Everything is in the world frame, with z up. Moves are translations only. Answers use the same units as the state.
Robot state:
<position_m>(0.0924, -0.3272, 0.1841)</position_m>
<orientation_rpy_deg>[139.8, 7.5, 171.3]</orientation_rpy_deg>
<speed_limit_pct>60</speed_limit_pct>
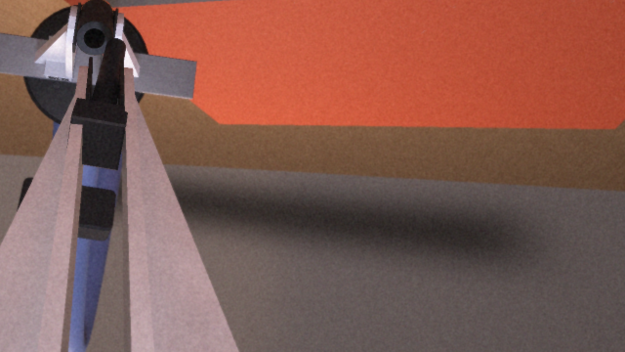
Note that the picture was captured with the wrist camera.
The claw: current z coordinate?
0.1841

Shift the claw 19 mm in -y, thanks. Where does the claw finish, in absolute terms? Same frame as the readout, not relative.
(0.0924, -0.3462, 0.1841)
